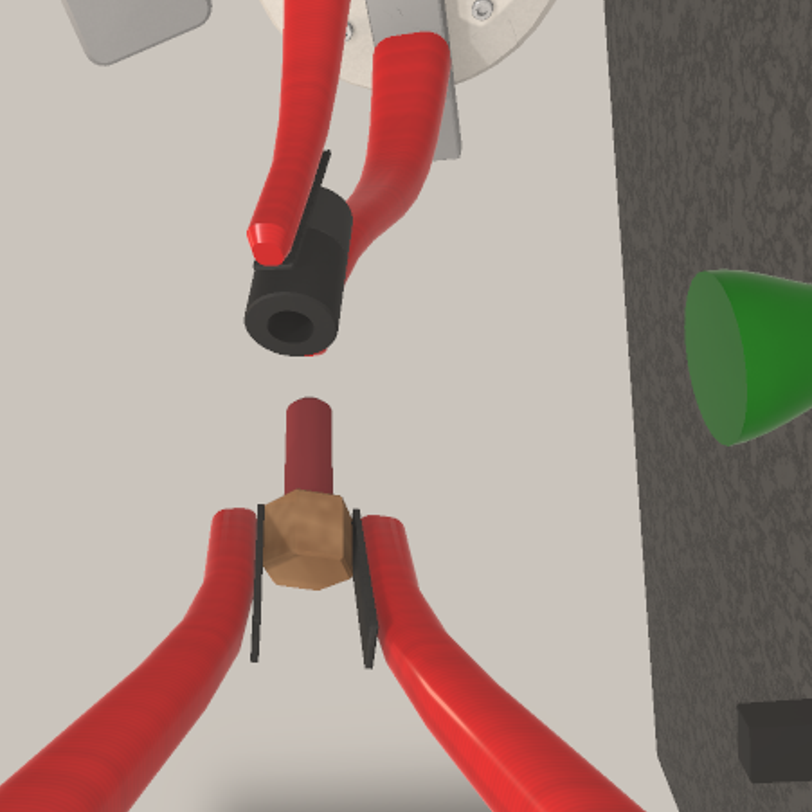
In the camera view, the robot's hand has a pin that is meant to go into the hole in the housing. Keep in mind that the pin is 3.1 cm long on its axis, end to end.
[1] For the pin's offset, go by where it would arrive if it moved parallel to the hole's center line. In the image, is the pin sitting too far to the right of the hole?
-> Yes
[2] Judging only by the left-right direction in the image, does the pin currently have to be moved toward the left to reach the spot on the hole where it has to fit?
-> Yes
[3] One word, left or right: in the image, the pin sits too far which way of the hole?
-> right
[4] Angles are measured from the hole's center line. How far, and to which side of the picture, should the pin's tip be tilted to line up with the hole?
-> 6° to the right
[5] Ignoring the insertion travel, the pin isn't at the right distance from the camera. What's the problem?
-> It's too far from the camera.
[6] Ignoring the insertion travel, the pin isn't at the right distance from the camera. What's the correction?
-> Bring it closer to the camera.
